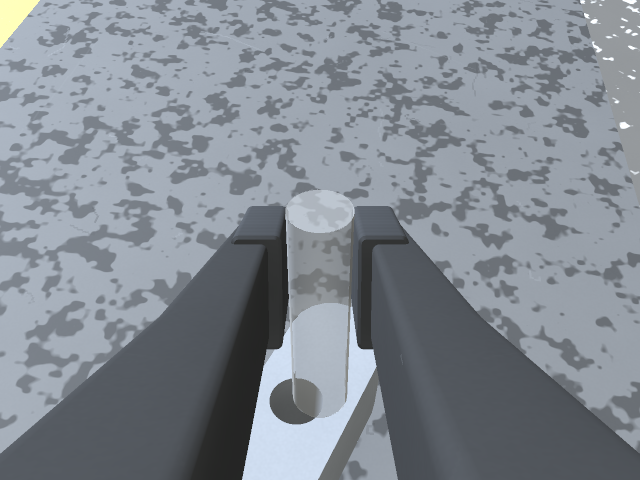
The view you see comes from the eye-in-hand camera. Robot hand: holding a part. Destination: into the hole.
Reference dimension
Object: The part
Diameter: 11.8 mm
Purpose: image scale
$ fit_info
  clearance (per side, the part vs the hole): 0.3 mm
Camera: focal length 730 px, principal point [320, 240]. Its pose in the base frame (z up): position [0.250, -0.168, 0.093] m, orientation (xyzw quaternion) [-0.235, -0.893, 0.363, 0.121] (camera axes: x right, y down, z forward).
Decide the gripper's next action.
Swing the part's top 3 deg right and 4 deg toward the camera, pivoting on its leading end. Shift the part 5 mm left and 4 mm away from the camera. Then slide it straight in.
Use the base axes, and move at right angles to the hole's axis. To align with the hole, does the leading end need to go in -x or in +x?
+x
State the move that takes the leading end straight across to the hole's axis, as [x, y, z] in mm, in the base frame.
[2.0, -6.6, 0.0]
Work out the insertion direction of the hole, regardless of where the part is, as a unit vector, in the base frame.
[0.00, 0.00, -1.00]
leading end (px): [320, 397]
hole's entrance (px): [296, 400]
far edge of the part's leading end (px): [321, 377]
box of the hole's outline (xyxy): [269, 378, 323, 424]
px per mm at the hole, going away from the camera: 3.7
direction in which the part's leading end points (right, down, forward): [0.00, 0.75, 0.66]
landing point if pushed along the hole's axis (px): [318, 419]
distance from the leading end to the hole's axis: 7 mm
